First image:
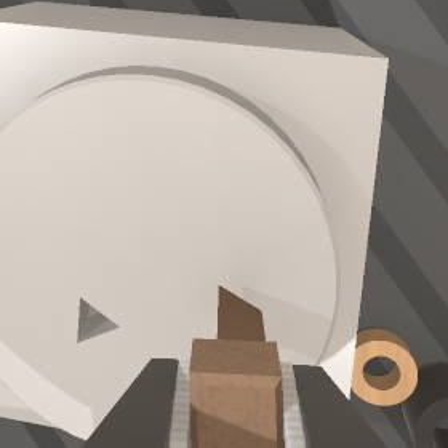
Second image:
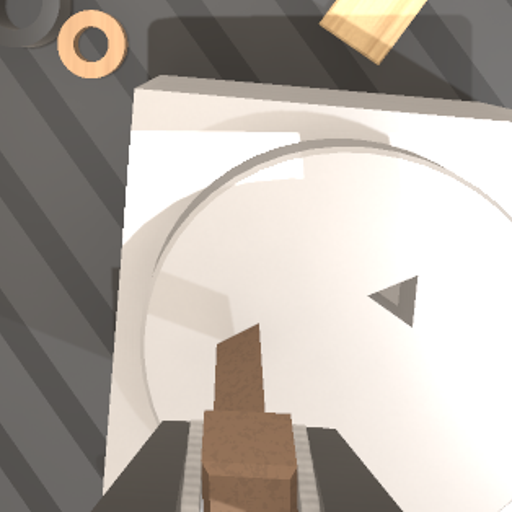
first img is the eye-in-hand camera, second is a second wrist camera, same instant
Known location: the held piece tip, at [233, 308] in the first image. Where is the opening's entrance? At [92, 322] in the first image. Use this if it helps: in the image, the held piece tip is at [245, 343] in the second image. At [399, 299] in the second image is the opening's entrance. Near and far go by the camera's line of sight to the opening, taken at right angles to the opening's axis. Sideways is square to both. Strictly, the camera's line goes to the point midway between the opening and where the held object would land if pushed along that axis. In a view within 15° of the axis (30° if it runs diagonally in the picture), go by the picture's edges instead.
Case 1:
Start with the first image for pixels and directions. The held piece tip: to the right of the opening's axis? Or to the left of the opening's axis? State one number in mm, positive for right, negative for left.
25.4
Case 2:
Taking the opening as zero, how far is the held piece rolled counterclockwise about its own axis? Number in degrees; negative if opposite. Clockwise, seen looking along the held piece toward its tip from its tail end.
7
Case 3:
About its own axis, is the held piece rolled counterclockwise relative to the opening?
yes
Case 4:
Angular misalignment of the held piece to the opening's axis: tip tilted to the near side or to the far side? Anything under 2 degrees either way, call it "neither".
far side
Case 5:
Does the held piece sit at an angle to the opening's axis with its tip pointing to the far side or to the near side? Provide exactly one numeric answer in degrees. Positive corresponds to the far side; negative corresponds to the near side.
8
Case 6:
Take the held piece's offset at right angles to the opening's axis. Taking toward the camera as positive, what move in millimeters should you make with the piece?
-13.2 mm
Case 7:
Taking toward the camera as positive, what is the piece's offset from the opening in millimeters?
13.2 mm
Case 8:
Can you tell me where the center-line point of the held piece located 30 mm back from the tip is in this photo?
[236, 404]
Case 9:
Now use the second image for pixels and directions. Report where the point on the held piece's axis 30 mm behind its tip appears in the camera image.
[249, 481]
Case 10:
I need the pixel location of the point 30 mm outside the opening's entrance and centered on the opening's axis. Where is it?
[464, 393]
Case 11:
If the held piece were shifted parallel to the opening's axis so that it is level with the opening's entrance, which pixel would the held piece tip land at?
[244, 333]
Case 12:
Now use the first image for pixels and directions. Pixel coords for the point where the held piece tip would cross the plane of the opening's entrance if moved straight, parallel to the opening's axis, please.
[233, 296]
